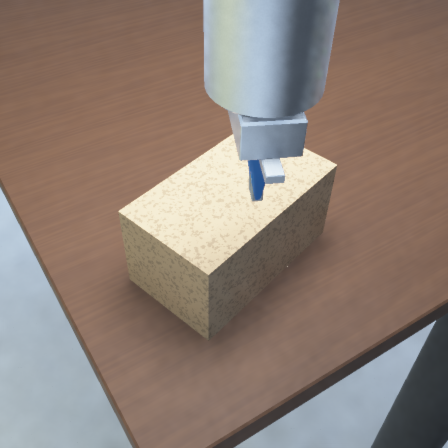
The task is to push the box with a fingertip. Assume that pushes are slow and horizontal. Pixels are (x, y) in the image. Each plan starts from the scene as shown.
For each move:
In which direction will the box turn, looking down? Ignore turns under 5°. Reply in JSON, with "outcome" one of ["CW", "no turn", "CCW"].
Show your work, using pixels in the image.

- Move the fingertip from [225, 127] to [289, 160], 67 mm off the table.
Center of mass: [231, 222]
Looking along the push, its line passes 86 mm left of the center of mass.
Pushing on the left turns it clockwise.
Answer: {"outcome": "CW"}

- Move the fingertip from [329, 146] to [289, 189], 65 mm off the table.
Center of mass: [231, 222]
Looking along the push, its line passes 30 mm left of the center of mass.
Pushing on the left turns it clockwise.
Answer: {"outcome": "CW"}
